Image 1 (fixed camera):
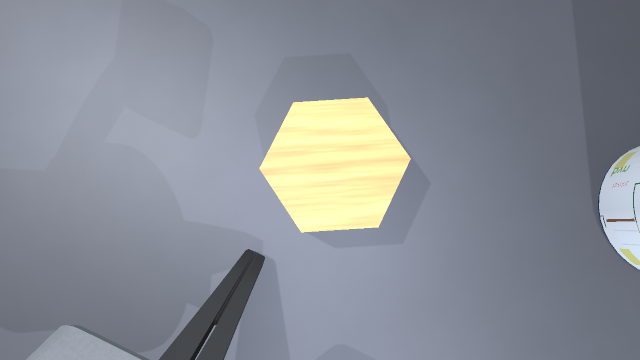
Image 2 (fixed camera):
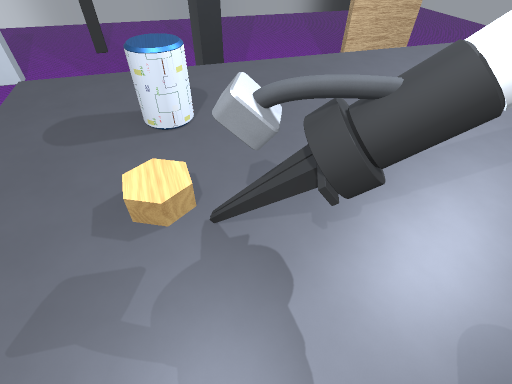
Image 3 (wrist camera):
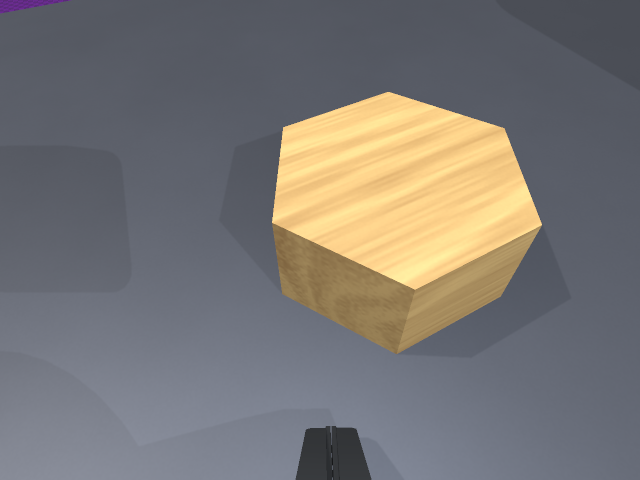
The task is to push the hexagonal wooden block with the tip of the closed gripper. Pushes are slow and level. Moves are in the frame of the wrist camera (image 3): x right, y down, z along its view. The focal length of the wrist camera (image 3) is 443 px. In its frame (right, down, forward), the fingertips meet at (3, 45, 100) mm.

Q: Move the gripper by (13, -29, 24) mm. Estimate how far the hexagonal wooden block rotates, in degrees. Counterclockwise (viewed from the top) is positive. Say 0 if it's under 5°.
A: 0

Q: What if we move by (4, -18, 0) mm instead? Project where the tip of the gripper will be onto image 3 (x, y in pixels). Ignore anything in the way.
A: (349, 360)
